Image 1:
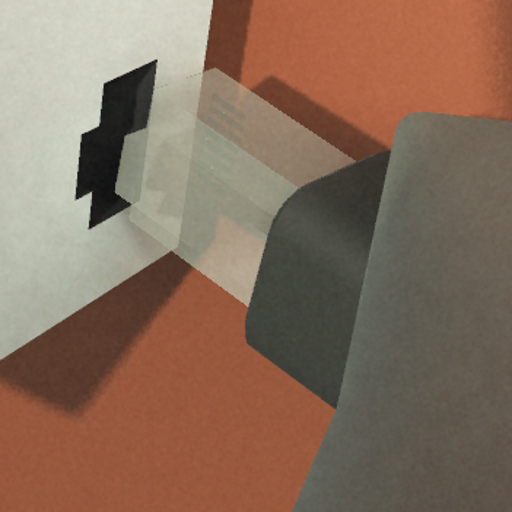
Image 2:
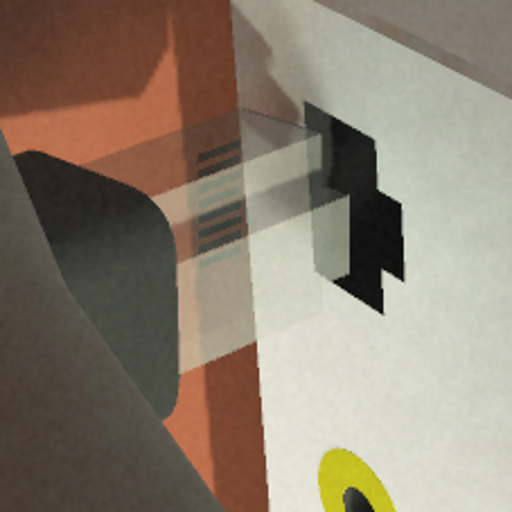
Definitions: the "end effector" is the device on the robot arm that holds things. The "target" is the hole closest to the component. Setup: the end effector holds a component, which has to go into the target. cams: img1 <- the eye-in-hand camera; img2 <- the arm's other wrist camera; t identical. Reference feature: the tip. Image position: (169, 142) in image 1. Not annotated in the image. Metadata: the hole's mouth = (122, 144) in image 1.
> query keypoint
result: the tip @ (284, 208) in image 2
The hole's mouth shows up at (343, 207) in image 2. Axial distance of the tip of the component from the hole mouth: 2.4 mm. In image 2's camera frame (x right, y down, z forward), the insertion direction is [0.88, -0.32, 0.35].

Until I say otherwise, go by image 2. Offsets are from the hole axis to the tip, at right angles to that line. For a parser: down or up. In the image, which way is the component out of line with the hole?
up
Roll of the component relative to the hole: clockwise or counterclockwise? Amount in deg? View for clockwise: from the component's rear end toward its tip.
Counterclockwise, 3°
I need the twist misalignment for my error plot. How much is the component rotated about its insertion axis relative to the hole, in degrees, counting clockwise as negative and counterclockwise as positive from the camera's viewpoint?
3°
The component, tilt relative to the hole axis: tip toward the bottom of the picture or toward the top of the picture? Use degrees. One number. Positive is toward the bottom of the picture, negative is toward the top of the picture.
0
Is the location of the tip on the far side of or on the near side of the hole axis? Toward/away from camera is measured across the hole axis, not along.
Far side
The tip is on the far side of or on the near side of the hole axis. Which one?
Far side
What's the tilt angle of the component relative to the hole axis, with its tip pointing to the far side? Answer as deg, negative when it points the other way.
12
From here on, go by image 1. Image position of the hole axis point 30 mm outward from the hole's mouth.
(479, 294)
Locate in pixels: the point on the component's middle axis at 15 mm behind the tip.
(316, 245)
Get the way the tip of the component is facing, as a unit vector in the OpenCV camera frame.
[-0.75, -0.56, 0.35]
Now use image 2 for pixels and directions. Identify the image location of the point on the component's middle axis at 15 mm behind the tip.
(99, 281)
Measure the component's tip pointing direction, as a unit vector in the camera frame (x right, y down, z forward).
[0.80, -0.28, 0.53]
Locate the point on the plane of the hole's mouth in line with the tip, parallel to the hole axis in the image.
(317, 195)
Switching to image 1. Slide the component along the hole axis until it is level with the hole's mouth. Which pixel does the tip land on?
(142, 131)
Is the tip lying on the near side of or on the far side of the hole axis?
Far side
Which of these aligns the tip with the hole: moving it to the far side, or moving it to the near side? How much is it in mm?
Near side, 2.2 mm
